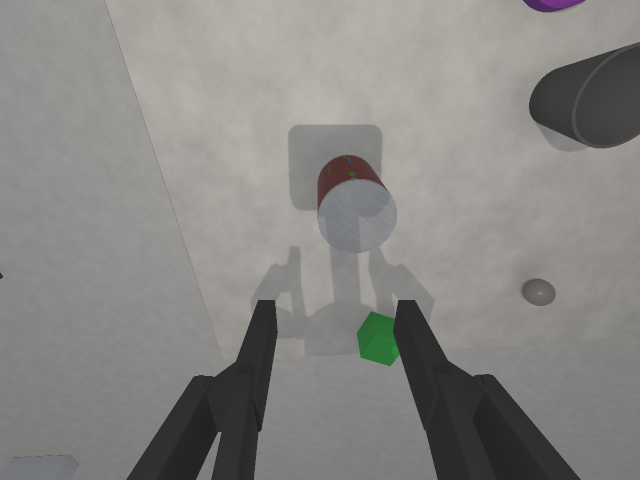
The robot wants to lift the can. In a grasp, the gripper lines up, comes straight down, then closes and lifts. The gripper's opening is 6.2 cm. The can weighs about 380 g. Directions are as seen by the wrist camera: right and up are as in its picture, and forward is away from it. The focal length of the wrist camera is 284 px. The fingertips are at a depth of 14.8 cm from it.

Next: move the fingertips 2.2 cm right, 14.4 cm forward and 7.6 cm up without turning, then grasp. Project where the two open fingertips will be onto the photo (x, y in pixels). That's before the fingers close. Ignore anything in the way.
[319, 205] and [379, 205]

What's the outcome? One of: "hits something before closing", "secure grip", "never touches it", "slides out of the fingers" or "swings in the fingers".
hits something before closing

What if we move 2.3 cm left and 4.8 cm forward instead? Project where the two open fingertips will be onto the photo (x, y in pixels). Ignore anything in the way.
[253, 298] and [343, 298]

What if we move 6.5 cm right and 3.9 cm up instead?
[400, 241] and [519, 241]

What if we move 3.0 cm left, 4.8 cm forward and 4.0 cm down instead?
[243, 356] and [333, 356]

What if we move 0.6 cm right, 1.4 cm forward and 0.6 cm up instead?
[290, 299] and [398, 299]
